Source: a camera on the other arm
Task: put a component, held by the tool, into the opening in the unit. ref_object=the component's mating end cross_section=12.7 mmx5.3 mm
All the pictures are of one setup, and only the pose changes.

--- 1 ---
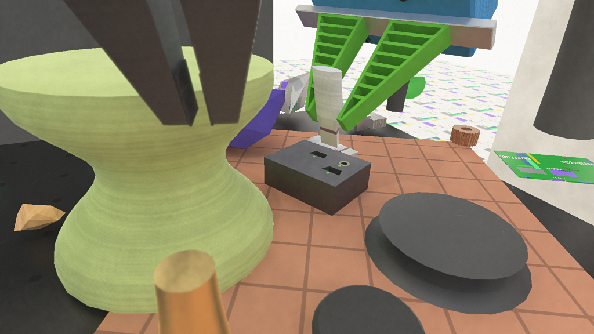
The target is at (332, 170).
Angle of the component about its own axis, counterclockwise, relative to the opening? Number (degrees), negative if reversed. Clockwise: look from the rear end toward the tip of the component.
0

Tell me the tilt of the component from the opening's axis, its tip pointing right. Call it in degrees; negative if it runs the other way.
7

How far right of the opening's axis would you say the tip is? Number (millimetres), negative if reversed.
-3
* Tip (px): (331, 143)
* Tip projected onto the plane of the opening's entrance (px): (328, 172)
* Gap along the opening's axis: 22 mm

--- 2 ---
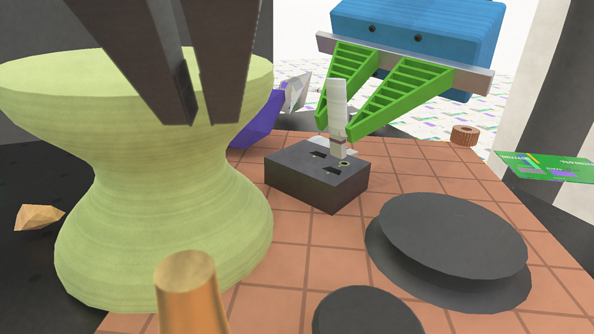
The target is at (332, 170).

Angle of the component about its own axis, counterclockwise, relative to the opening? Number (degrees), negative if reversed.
-20

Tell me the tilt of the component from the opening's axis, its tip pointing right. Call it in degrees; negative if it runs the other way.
8

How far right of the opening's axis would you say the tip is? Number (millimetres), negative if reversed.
3
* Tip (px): (339, 156)
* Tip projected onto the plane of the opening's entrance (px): (337, 172)
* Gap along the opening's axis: 12 mm

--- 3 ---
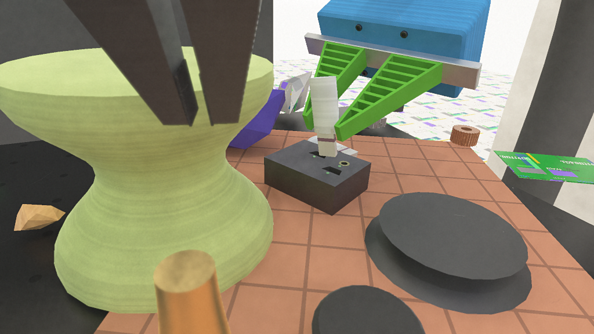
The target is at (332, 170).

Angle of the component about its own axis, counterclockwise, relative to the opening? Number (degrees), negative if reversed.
3

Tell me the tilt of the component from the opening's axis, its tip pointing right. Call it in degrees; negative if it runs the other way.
10

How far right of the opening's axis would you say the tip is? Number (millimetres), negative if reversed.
-3
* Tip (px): (329, 155)
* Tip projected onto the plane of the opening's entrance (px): (327, 172)
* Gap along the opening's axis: 13 mm

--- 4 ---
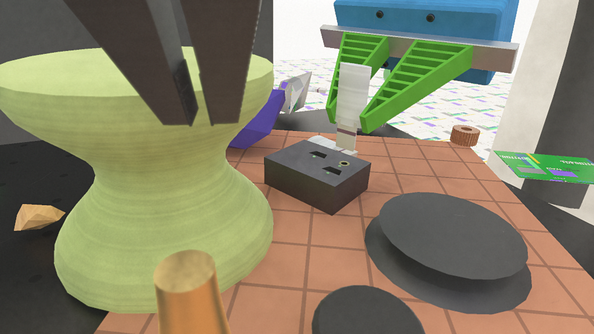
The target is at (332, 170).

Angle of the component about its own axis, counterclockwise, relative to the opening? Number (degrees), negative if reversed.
2

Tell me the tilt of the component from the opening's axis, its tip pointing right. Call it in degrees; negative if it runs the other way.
0

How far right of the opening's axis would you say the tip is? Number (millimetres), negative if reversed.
7
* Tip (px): (346, 147)
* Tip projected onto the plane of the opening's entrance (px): (342, 179)
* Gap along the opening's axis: 22 mm

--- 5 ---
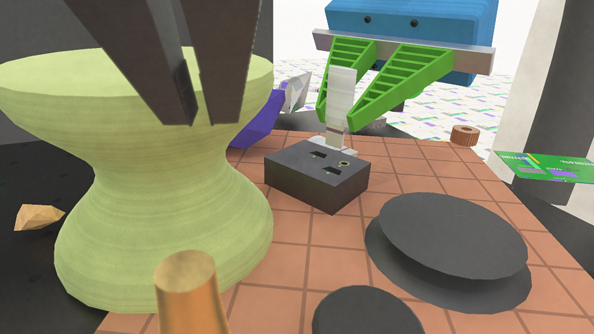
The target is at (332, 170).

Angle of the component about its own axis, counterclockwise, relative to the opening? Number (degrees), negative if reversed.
0

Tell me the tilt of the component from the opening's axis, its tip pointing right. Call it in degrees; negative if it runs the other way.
0

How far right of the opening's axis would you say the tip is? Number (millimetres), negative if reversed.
0
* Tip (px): (335, 145)
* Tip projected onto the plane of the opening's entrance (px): (332, 170)
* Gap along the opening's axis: 18 mm

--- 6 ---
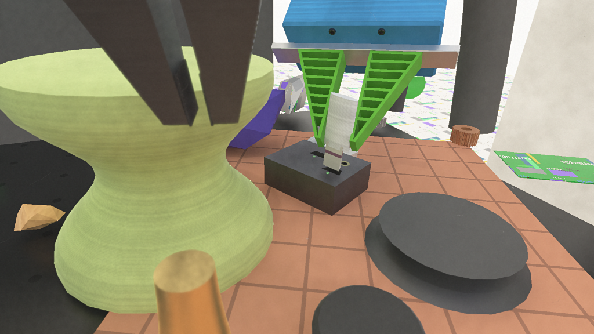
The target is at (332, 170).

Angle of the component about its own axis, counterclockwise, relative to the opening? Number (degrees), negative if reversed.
2

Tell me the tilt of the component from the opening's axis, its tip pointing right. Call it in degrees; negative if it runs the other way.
-3

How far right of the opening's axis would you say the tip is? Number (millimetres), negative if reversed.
0
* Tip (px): (332, 166)
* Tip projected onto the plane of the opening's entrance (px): (332, 168)
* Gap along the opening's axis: 2 mm
